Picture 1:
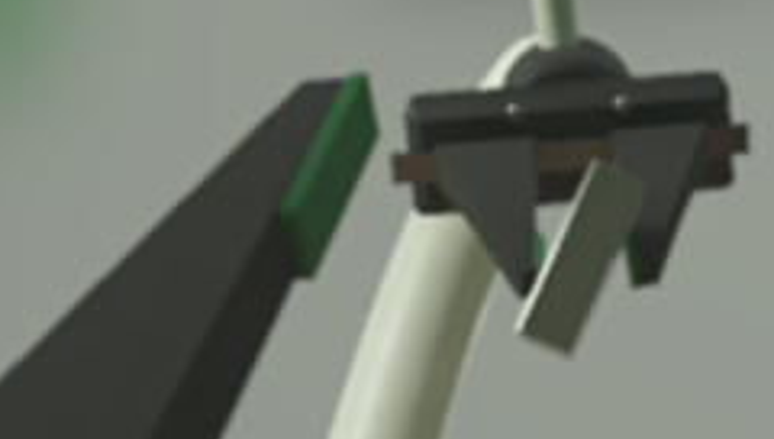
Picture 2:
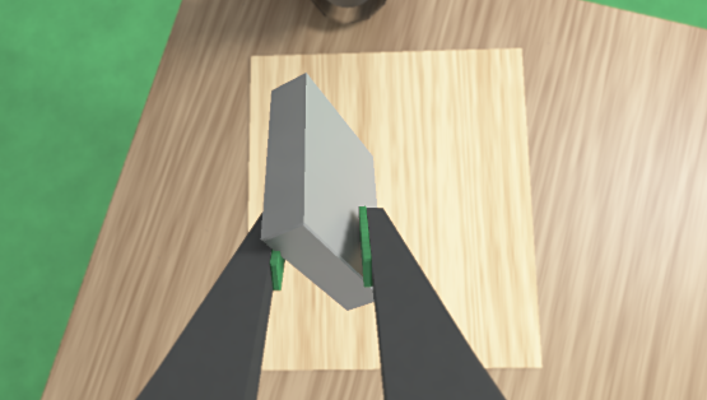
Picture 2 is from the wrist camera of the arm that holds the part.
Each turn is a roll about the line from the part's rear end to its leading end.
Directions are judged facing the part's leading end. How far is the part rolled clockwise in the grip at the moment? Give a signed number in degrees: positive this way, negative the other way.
29.0
